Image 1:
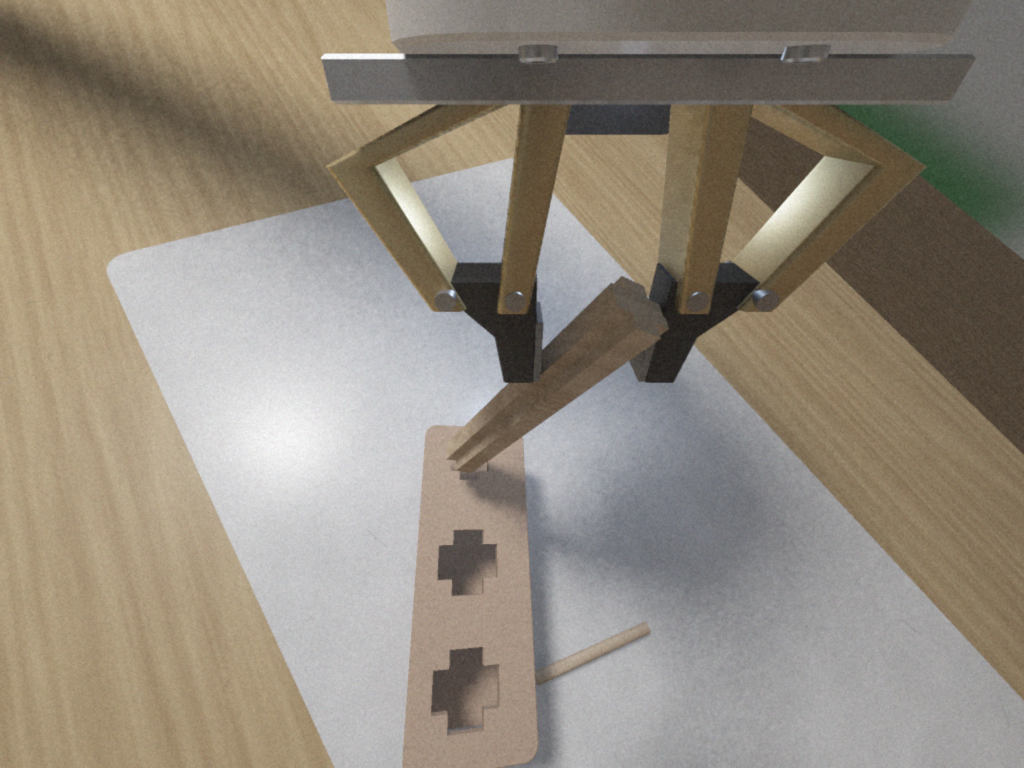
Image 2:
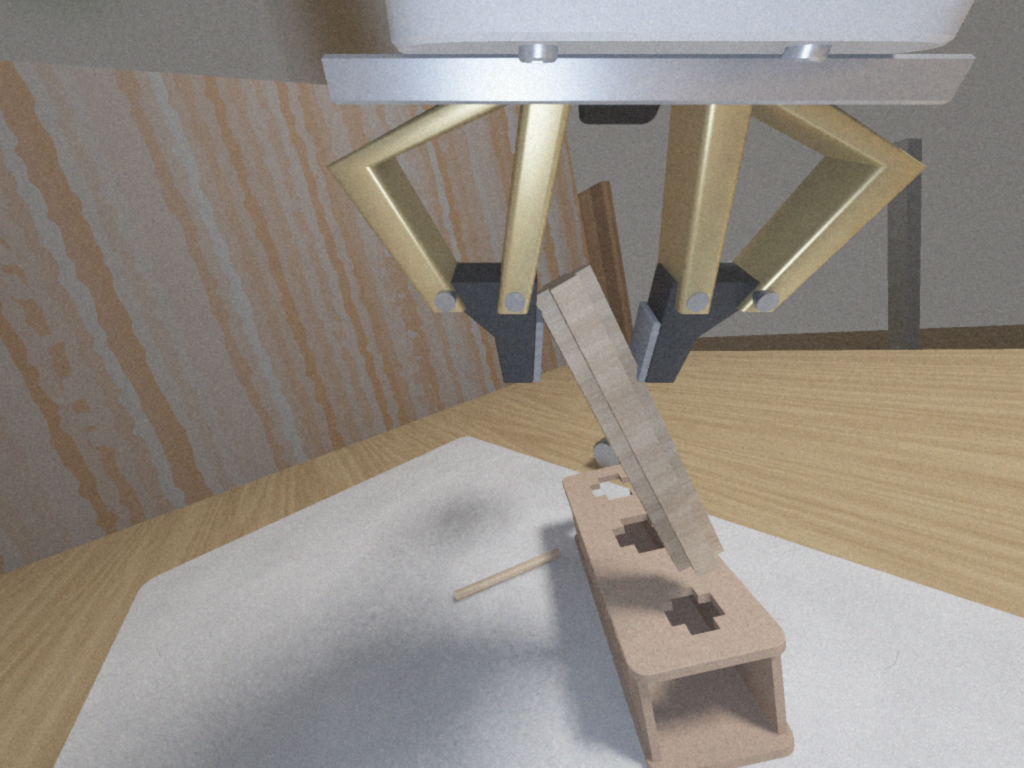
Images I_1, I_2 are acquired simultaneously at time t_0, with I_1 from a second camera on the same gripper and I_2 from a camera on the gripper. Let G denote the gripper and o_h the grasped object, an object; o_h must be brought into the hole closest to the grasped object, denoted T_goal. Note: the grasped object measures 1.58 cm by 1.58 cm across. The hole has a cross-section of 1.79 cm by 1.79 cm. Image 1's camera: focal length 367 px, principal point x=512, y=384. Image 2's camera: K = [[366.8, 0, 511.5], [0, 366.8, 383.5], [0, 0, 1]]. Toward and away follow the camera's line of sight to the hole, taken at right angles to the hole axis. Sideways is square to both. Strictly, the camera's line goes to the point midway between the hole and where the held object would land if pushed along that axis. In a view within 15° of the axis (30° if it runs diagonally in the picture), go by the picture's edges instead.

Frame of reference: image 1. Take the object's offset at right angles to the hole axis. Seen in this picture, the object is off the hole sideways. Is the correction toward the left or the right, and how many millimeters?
Toward the right, 3.7 mm

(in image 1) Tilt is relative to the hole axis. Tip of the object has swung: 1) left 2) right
1

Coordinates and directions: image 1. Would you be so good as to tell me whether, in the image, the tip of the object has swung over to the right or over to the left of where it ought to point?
It has swung 13° over to the left.

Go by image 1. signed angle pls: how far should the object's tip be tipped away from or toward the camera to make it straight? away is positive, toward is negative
+11°

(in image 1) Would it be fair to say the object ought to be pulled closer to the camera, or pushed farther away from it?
pushed

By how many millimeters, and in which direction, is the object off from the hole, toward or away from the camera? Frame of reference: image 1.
3.6 mm toward the camera
